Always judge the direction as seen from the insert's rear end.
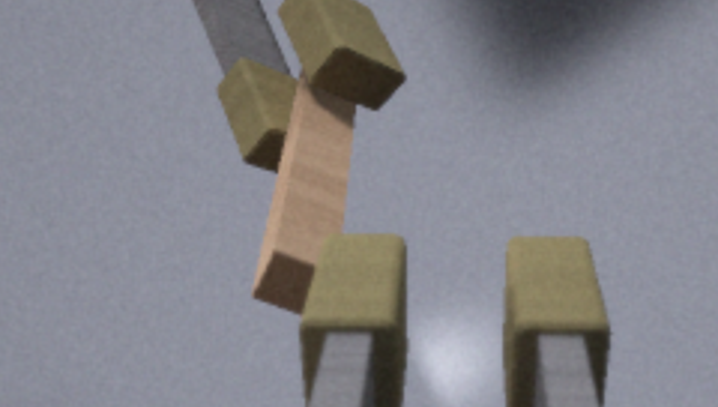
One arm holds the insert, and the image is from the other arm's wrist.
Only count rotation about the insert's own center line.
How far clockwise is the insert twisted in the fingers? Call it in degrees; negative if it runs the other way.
14

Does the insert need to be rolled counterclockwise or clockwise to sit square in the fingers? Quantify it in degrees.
Counterclockwise, 14°
